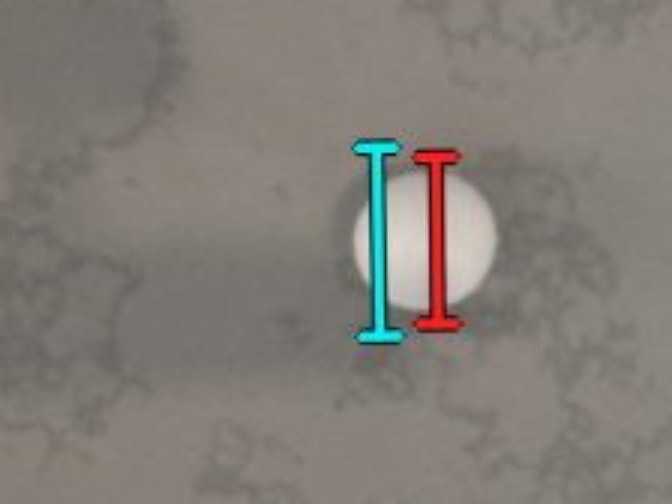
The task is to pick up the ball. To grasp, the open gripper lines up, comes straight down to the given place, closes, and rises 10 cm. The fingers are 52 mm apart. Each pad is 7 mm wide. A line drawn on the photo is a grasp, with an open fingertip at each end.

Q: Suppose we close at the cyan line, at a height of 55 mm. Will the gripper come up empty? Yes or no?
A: Yes
